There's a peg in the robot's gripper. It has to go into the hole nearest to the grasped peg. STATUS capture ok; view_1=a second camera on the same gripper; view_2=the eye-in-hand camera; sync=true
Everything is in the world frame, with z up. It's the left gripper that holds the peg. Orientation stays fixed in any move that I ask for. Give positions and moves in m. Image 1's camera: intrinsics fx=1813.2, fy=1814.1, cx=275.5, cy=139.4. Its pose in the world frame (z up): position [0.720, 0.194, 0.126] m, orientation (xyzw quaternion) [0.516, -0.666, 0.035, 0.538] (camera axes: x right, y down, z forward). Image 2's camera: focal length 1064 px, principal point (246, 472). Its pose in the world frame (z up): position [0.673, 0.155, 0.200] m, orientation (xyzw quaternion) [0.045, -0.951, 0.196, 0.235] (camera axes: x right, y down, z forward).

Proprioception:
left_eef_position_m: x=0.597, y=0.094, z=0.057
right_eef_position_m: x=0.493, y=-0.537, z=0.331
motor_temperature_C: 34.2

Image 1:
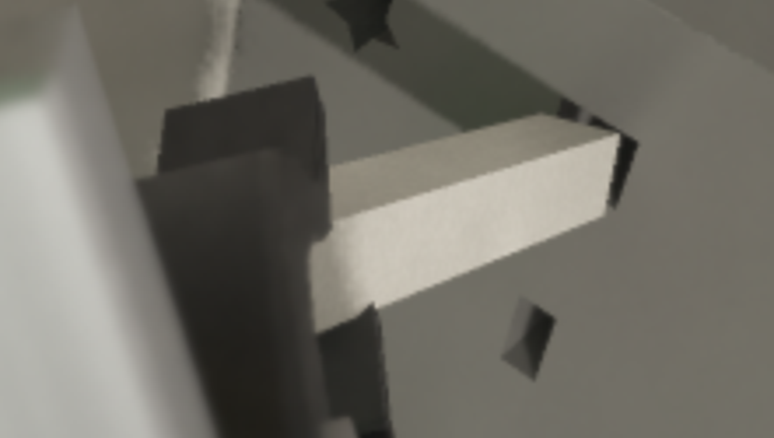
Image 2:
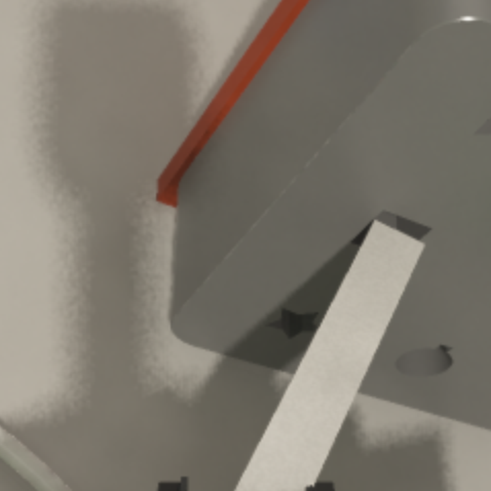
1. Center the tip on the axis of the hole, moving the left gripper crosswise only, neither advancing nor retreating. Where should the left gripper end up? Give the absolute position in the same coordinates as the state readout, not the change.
x=0.597, y=0.094, z=0.057
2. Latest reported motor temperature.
34.2 C
